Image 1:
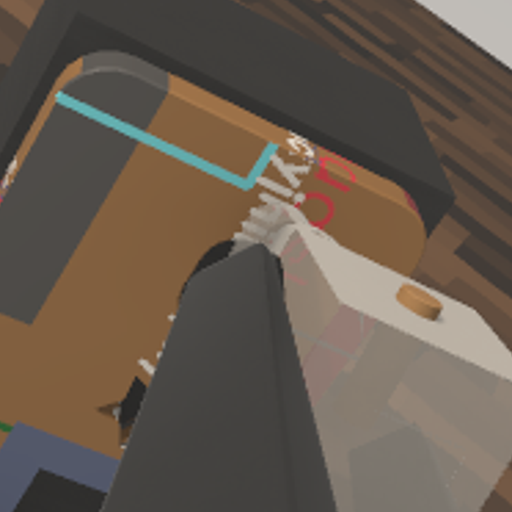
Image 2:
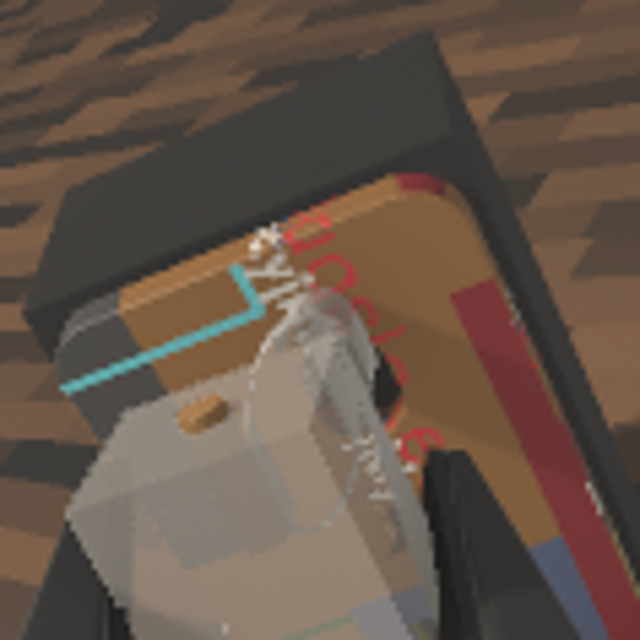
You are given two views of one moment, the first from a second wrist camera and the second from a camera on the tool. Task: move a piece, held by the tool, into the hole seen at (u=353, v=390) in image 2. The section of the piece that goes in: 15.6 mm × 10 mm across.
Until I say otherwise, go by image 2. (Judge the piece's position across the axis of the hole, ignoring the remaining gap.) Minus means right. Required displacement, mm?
-2.9 mm

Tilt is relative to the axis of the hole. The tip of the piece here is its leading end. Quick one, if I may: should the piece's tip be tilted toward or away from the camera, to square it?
Toward

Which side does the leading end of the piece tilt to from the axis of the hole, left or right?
right

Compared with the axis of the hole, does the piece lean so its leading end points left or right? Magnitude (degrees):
right, 7°

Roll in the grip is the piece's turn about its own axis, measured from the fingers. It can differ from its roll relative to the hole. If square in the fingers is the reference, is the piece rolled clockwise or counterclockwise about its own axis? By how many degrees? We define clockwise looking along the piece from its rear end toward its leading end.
counterclockwise, 25°

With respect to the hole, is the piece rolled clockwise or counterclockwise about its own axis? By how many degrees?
0°

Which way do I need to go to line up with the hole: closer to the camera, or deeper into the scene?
Deeper into the scene.

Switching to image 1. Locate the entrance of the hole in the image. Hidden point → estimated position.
[226, 287]

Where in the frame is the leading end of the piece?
[266, 247]

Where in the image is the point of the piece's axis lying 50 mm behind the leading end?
[341, 396]

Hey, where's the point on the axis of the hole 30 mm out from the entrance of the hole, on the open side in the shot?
[242, 410]

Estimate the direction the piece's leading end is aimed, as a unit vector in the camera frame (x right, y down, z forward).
[-0.15, -0.29, 0.95]

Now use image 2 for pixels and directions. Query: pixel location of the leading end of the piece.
[331, 339]

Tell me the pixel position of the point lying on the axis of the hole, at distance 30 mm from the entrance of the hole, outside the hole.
[356, 526]

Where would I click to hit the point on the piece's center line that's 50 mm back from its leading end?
[275, 516]

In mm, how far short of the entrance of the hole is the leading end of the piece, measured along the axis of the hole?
1.7 mm

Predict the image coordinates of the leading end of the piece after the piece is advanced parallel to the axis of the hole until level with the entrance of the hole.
[331, 332]

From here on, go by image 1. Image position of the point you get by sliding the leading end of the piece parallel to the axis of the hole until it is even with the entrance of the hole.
[265, 241]
